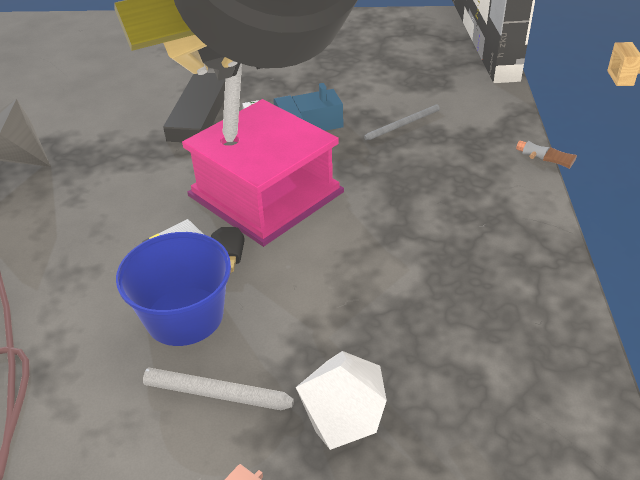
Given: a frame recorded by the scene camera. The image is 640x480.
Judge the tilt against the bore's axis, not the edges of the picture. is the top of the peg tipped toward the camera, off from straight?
no
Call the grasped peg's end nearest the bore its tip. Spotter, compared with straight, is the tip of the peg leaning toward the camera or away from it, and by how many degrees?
Toward the camera, 14°
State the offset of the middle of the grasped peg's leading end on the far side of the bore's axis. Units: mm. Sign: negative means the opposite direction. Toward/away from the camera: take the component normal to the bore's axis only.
-19.5
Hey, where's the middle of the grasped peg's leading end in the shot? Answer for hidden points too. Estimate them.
[229, 141]
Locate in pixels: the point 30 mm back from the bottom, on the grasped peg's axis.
[232, 85]
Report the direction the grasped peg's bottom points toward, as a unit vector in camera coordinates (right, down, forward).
[-0.11, 0.90, 0.42]
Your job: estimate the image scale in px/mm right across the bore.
1.8
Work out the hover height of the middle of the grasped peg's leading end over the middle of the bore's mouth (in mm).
12.3 mm
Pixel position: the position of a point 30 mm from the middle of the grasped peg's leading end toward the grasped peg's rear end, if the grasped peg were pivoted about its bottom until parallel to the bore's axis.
[222, 91]
